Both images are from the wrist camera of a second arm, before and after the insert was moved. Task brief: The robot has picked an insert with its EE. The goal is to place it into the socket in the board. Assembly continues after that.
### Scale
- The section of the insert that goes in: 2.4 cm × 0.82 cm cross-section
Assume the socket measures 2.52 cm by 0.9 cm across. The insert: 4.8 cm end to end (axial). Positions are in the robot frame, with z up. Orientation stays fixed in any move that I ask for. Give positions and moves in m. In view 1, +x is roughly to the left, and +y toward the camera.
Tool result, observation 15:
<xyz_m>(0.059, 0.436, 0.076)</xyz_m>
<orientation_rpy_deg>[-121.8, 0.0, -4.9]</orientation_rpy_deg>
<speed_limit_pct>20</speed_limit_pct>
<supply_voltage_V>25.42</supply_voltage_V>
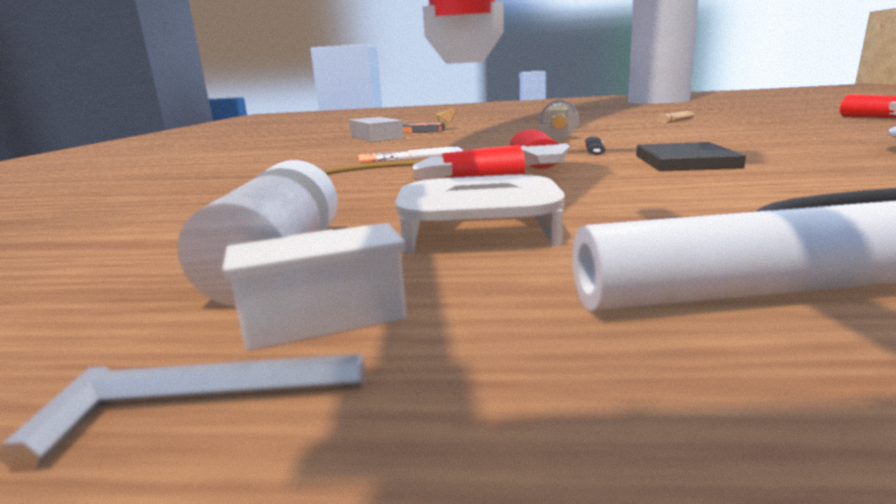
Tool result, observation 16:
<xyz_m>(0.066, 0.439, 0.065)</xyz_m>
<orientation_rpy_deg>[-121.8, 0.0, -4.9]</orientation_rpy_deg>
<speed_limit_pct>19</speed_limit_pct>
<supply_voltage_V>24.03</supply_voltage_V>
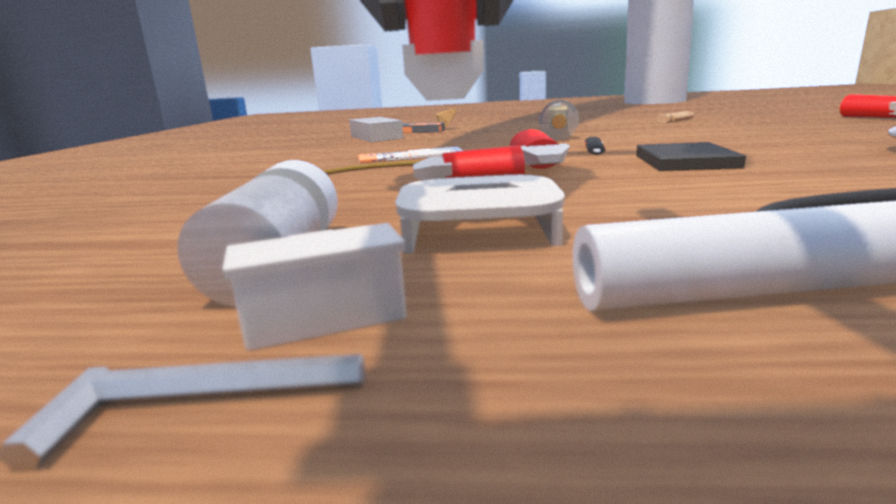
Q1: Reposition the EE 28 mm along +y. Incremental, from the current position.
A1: (0.000, 0.028, 0.000)
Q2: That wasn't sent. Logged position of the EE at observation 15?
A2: (0.059, 0.436, 0.076)
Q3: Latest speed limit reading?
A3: 19%
